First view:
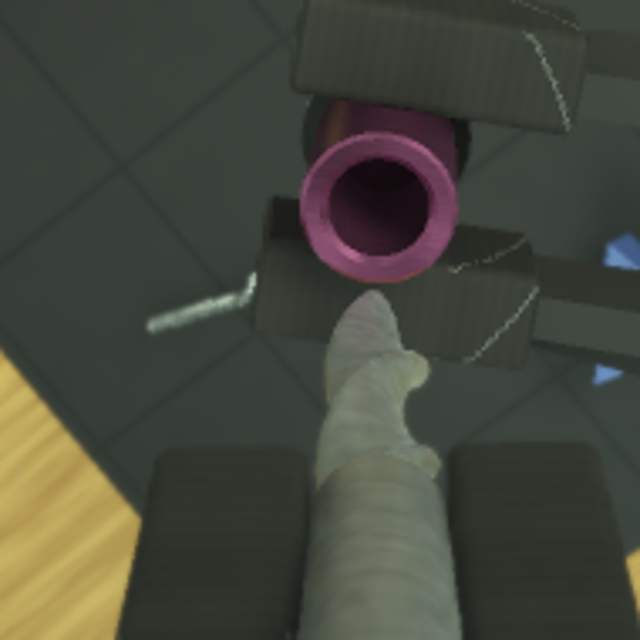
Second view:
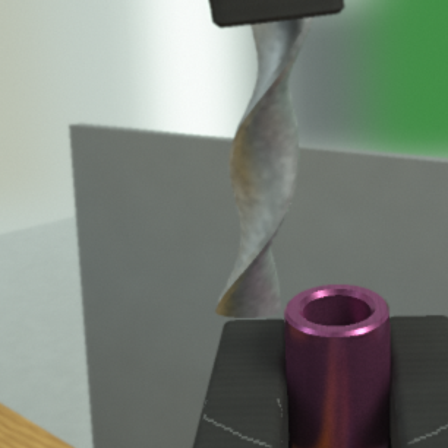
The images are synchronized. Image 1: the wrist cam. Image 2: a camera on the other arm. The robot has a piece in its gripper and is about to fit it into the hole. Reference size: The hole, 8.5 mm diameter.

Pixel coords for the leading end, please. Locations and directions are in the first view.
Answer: (376, 337)
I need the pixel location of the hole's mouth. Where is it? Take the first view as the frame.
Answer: (378, 210)
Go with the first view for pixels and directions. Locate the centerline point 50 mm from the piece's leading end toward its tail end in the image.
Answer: (379, 605)
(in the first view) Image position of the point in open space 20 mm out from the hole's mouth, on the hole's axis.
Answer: (368, 306)
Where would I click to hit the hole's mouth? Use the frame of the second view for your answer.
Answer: (336, 306)
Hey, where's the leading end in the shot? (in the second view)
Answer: (248, 310)
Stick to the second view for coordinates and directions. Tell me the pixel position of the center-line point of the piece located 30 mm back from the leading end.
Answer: (274, 67)
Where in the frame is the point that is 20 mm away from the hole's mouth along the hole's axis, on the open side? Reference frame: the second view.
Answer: (333, 150)
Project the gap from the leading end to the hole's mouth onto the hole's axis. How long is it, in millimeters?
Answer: 0.7 mm
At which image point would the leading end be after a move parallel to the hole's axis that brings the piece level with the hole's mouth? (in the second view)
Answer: (248, 315)
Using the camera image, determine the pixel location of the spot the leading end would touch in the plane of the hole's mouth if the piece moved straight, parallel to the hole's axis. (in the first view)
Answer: (377, 333)
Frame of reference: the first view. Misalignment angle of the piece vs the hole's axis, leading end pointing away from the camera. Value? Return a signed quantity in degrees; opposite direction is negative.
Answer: 8
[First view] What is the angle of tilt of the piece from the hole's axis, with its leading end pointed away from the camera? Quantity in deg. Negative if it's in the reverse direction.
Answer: 8
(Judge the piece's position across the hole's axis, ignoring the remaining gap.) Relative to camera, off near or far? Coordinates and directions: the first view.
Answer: Far
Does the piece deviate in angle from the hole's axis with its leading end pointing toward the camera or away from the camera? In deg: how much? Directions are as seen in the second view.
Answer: Away, 1°
